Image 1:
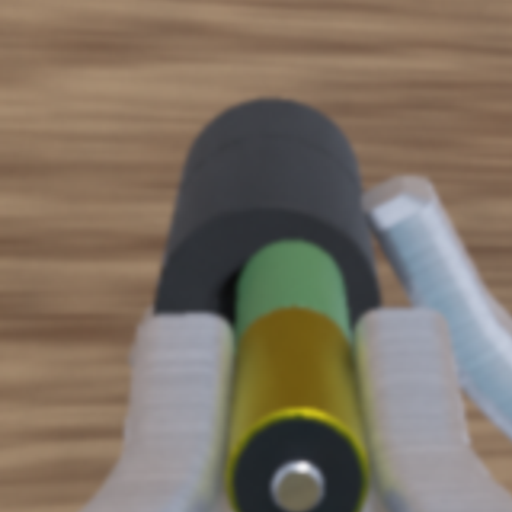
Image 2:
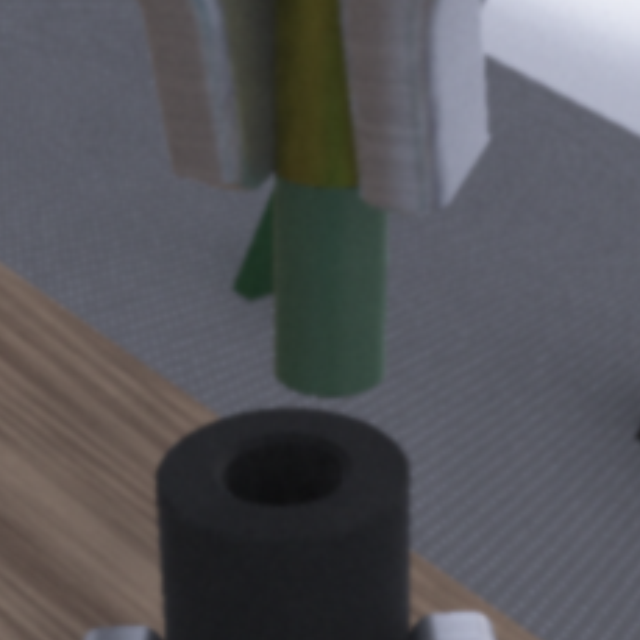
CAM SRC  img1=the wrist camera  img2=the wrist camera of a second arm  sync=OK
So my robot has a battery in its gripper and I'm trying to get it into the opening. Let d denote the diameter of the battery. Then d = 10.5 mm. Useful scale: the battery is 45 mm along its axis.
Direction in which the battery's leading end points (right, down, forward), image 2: [-0.01, 0.95, 0.31]
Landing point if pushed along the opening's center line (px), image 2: (330, 446)
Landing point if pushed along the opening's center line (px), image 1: (290, 265)
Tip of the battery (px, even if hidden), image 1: (290, 291)
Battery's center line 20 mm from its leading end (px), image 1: (293, 363)
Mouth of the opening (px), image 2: (283, 467)
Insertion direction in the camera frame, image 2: [0.01, 0.94, 0.34]
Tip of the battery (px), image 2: (329, 375)
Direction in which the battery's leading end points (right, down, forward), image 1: [-0.04, -0.05, 1.00]
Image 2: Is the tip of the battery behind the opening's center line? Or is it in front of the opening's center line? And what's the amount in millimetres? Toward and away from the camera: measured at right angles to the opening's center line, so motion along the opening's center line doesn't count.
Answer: 3.7 mm behind
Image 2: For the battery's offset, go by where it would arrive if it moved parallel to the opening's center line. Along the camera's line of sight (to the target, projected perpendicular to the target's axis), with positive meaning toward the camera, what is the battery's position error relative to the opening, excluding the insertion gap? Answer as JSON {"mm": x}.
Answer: {"mm": -3.7}
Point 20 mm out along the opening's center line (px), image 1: (266, 395)
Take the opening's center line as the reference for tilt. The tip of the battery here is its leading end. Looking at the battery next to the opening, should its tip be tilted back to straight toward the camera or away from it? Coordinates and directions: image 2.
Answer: Its tip should be tilted back away from the camera.
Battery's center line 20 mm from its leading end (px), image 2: (331, 174)
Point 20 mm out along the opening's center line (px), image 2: (278, 272)
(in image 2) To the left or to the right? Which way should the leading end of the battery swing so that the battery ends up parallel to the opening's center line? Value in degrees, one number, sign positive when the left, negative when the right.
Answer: -1
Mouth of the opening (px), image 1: (268, 315)
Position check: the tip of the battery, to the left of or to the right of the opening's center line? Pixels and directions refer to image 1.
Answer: Right
